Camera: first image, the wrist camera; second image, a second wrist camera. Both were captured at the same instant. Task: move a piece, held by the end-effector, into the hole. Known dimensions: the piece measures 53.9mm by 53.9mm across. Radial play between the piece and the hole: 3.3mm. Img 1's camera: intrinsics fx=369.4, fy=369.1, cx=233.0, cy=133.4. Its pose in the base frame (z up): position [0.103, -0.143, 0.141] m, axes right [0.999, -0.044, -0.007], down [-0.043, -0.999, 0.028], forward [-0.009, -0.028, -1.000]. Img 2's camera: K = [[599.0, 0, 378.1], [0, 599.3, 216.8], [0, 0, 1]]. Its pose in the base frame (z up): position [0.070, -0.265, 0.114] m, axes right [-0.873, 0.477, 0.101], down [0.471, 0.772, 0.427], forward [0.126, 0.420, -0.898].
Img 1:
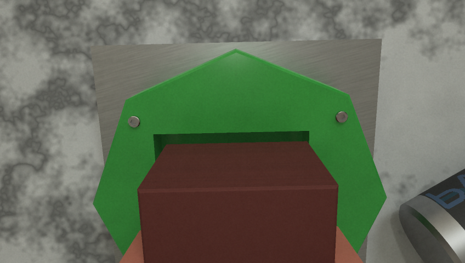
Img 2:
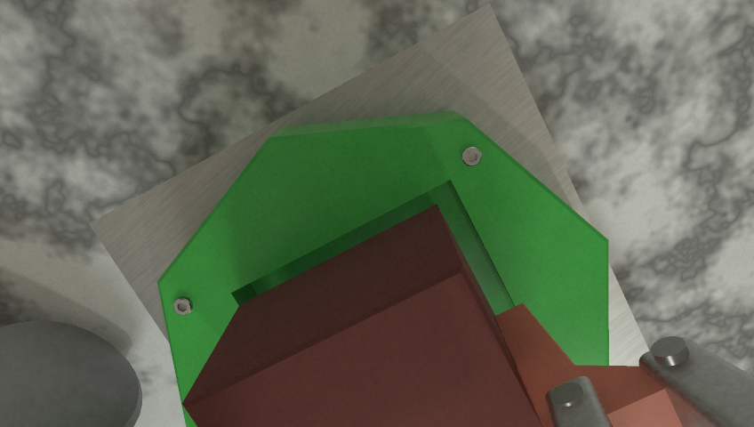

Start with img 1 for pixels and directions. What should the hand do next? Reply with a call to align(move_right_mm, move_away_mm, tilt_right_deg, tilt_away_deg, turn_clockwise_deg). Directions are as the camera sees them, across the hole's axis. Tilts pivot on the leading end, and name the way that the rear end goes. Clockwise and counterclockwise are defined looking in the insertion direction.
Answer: align(-2.0, -0.1, 0, 0, 0)
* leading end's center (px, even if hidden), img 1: [238, 206]
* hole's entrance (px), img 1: [233, 204]
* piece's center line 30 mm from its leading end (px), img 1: [238, 246]
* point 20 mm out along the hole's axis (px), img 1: [232, 228]
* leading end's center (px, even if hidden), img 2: [388, 345]
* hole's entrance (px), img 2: [396, 339]
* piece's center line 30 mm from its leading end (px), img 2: [390, 412]
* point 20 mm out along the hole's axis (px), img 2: [398, 380]
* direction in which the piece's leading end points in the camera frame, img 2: [0.00, -0.25, 0.97]
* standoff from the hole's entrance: 1.5 mm
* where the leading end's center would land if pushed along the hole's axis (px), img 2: [388, 342]
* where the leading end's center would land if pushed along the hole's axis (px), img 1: [238, 204]
